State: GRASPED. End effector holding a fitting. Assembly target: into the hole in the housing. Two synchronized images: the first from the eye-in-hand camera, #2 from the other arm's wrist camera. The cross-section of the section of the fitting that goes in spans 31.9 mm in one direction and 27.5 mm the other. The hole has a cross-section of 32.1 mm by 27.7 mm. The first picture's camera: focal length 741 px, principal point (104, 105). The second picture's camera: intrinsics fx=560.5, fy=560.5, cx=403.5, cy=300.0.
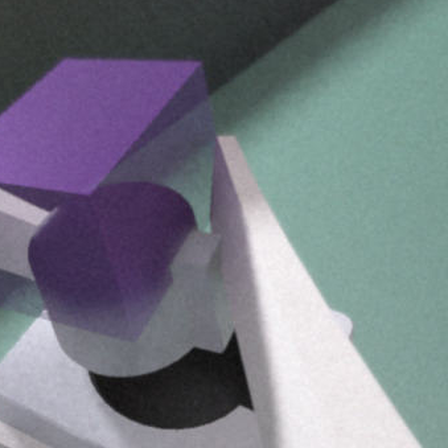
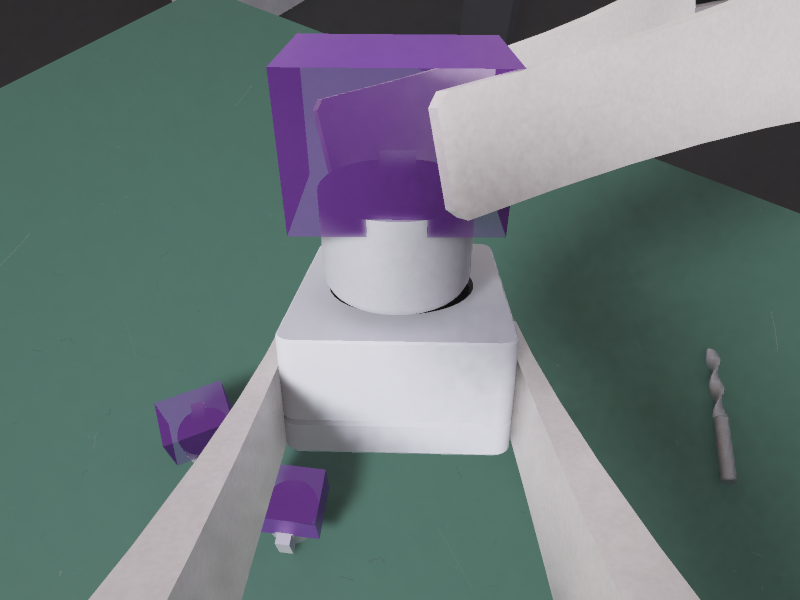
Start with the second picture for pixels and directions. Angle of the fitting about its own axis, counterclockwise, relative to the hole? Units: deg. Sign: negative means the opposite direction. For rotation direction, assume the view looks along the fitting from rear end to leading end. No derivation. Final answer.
+2
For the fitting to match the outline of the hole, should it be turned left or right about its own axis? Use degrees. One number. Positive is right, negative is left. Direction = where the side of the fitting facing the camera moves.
-2
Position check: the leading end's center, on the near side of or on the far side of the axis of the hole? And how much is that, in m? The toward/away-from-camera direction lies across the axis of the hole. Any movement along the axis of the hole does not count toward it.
near side, 0.0072 m
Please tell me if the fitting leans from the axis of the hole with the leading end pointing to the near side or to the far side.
far side
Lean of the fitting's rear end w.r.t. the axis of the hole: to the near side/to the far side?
near side
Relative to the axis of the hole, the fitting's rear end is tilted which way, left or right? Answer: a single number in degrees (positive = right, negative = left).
0
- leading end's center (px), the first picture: (135, 314)
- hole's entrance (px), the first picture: (172, 351)
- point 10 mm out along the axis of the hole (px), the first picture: (170, 309)
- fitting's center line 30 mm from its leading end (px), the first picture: (91, 170)
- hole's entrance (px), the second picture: (401, 282)
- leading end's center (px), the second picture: (397, 275)
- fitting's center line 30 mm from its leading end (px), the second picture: (397, 115)
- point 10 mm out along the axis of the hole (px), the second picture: (401, 236)
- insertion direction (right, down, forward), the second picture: [0.00, 0.91, 0.42]
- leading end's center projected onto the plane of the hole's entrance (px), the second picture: (397, 297)
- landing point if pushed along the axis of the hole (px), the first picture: (136, 333)
